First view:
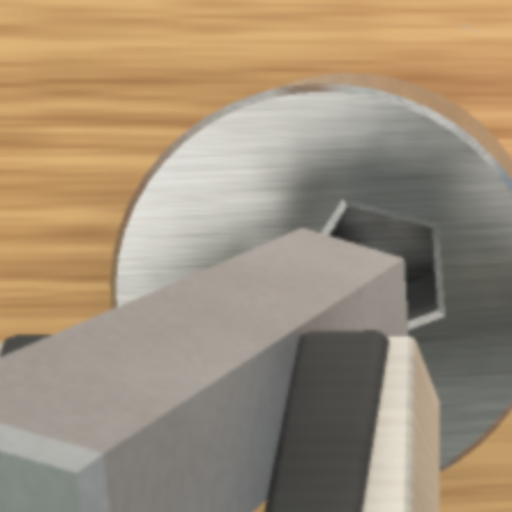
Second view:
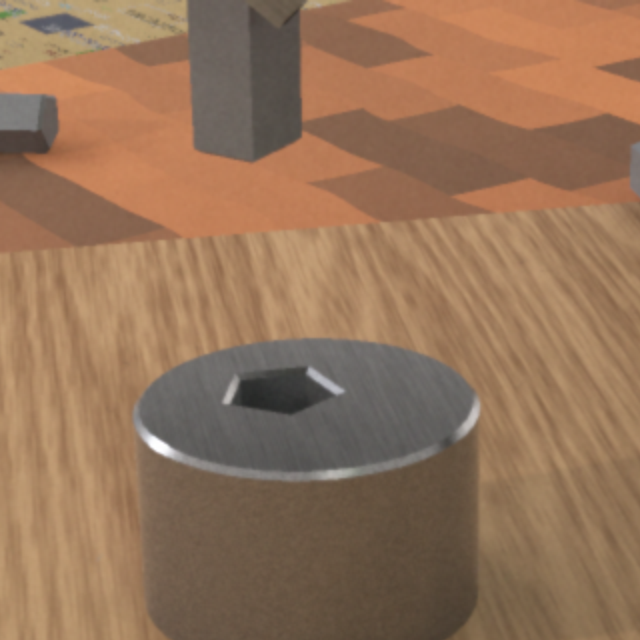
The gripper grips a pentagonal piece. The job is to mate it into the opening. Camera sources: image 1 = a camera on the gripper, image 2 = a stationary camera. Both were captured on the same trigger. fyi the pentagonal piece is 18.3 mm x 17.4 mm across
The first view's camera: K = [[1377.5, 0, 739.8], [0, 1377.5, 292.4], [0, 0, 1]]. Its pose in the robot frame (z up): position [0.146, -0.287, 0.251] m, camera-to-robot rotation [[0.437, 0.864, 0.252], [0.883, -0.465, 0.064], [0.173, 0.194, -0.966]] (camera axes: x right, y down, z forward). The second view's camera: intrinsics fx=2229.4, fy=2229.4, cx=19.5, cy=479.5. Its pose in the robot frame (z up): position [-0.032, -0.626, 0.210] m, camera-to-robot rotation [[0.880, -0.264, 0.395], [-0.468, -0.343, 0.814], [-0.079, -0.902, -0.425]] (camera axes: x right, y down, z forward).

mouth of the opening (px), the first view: (375, 273)
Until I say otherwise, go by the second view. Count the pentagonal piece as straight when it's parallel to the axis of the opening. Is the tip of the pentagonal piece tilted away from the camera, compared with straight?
Yes
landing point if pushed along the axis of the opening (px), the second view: (254, 391)
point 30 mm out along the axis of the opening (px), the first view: (354, 318)
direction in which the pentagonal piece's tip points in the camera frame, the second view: [0.09, 0.81, 0.58]
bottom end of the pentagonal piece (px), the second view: (245, 140)
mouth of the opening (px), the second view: (280, 389)
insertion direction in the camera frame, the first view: [-0.17, -0.19, 0.97]
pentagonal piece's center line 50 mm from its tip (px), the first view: (142, 440)
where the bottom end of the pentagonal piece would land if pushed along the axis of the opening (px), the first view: (373, 242)
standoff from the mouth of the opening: 46 mm
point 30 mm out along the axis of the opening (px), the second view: (275, 229)
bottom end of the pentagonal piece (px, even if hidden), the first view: (338, 309)
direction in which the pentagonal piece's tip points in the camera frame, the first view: [0.00, -0.18, 0.98]
